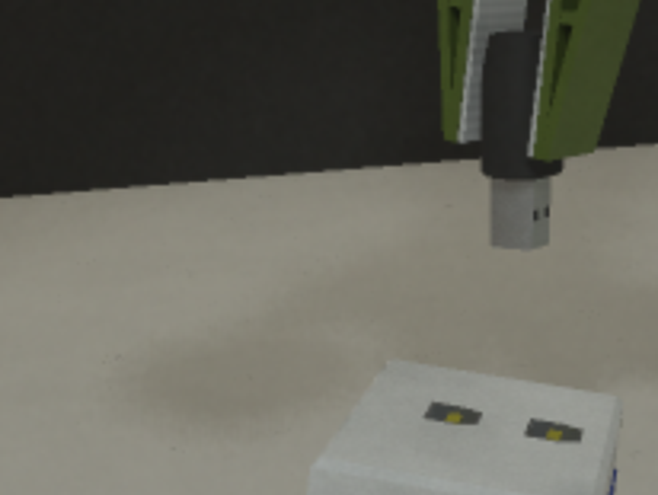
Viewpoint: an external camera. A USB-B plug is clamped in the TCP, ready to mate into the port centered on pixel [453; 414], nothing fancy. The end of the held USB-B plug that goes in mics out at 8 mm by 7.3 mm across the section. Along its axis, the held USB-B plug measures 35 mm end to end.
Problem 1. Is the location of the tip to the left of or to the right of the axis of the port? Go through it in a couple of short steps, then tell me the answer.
Tip at (521, 245), port at (453, 414)
Gap along the axis ≈ 30.8 mm
Pushed straight in, it lands at (499, 421)
Its miss has a component of 46.6 px to the right
Scale that way ≈ 5.96 px/mm
Offset = 46.6 / 5.96 = 7.8 mm
Answer: Right

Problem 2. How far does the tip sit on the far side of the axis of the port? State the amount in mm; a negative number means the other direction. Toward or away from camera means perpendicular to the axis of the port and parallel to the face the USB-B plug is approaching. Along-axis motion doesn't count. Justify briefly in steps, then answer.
Tip at (521, 245), port at (453, 414)
Gap along the axis ≈ 30.8 mm
Pushed straight in, it lands at (499, 421)
Its miss has a component of 0.7 px nearer to the camera
Scale that way ≈ 1.85 px/mm
Offset = 0.7 / 1.85 = 0.4 mm
Answer: -0.4

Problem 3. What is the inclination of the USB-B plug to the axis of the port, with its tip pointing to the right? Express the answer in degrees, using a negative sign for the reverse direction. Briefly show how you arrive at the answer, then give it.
Tip at (521, 245)
30 mm back along its center line: (523, 64)
If it were straight, that would be at (544, 65)
The difference has a component of 20.7 px to the left
At about 6.25 px/mm, that's 20.7 / 6.25 = 3.3 mm
Its rear end leans asin(3.3 / 30) = 6° that way, so its tip points to the right
Answer: +6
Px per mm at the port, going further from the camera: 1.8
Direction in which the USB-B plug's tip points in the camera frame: [0.02, 0.98, 0.18]
